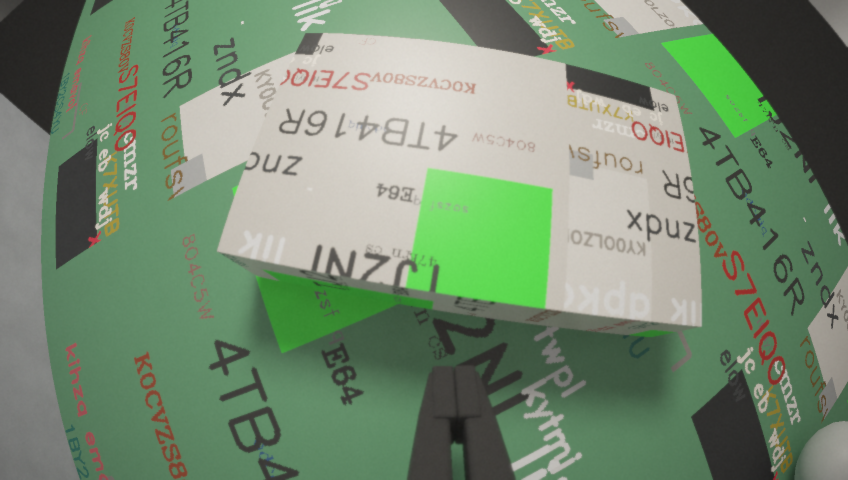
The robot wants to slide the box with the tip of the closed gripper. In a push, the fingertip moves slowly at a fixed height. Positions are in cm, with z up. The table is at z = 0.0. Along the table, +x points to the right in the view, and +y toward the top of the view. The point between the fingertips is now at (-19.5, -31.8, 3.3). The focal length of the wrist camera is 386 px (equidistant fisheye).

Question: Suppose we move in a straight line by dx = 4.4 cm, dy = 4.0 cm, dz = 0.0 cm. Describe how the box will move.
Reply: It slides, and turns counterclockwise by about 15° (seen from above).

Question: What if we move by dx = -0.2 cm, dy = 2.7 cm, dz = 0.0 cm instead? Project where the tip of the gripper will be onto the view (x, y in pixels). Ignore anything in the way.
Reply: (447, 304)

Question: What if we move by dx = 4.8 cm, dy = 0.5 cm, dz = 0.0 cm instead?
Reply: (584, 359)

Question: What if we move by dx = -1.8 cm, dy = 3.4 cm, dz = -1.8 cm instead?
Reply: (401, 293)

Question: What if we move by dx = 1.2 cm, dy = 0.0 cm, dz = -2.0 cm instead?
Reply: (480, 378)

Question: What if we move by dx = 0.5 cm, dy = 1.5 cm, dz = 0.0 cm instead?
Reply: (467, 336)

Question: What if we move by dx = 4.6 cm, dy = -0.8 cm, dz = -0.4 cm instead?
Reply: (576, 396)
